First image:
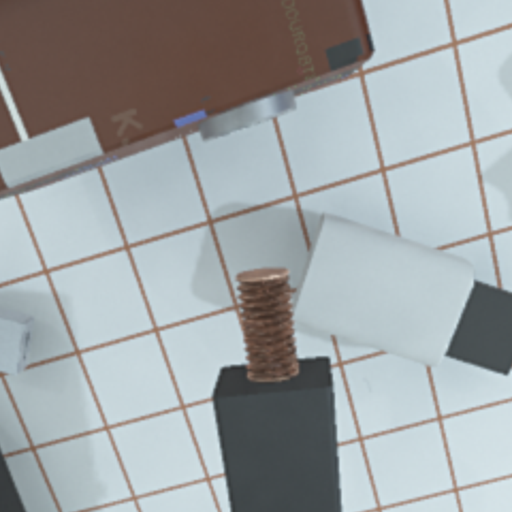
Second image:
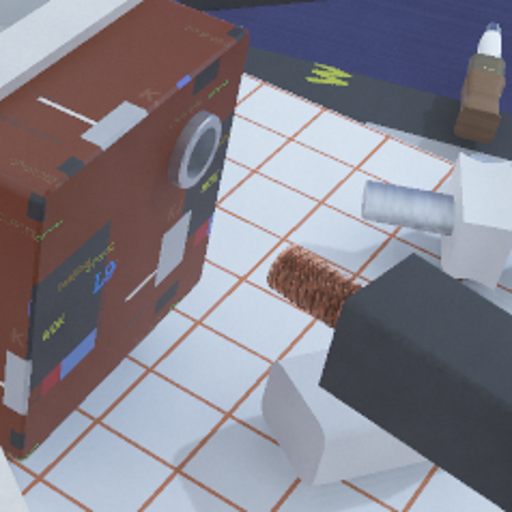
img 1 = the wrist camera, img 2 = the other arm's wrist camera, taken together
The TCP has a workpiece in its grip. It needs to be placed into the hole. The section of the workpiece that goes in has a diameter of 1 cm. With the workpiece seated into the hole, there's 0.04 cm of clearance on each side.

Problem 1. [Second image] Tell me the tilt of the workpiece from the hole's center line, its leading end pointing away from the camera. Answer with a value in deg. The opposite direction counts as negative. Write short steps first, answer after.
If it were straight, the workpiece would be seen about 76° from end-on
It's seen about 67° from end-on
Its back end leans 76 - 67 = 9° closer to the camera, so its leading end points farther from the camera
=> 9

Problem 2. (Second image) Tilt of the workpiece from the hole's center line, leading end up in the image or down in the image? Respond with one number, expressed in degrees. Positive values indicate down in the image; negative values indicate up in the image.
-7

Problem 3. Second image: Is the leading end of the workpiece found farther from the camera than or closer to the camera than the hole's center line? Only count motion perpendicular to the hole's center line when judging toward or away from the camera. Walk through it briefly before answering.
The second image: leading end at (282, 265), hole at (201, 153)
The first image: leading end at (261, 272), hole at (250, 126)
Let g be the gap along the axis, d the offset away from the second image's camera, and s the offset downward in the second image
s ≈ 12.9 mm
In the second image it looks 22.5 mm out along the axis: 0.94 g + 0.33 d - 0.01 s = 22.5
In the first image it looks -5.8 mm across the axis (right is positive): 0.81 d - 0.59 s = -5.8
Solving: g = 23.3 mm, d = 2.2 mm
=> Farther
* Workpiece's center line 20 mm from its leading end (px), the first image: (274, 380)
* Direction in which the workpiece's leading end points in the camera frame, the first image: [-0.11, -0.92, -0.37]
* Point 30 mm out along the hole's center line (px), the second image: (344, 216)
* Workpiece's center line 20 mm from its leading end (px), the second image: (370, 322)
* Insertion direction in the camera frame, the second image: [-0.80, -0.42, 0.43]
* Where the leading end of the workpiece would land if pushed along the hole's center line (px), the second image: (176, 214)
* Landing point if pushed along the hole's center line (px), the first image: (217, 138)

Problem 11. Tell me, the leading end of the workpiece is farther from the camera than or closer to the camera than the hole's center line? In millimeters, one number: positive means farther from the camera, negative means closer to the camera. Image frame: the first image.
11.9

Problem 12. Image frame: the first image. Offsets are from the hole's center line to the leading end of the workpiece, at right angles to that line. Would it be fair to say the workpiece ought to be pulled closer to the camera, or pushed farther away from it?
pulled
